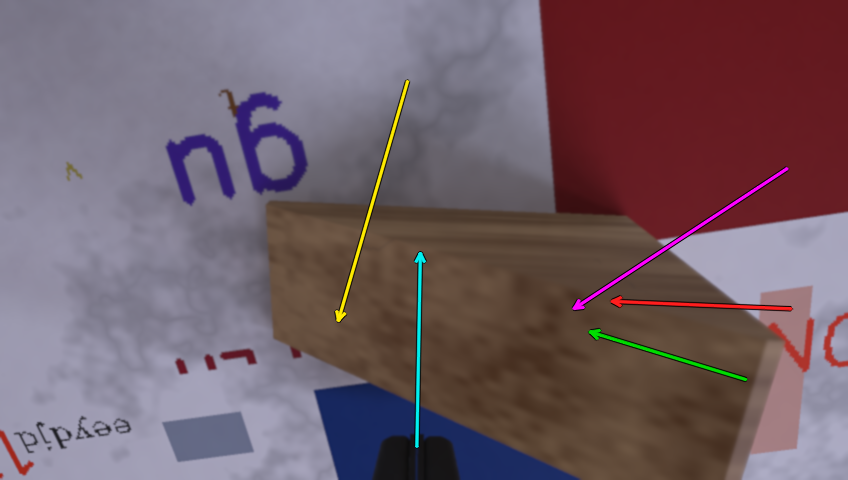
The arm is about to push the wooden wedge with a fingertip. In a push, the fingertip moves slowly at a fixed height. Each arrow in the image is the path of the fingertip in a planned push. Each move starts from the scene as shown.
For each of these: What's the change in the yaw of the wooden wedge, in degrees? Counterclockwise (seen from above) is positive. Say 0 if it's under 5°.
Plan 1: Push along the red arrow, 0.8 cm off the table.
0
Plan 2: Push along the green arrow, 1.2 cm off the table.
0
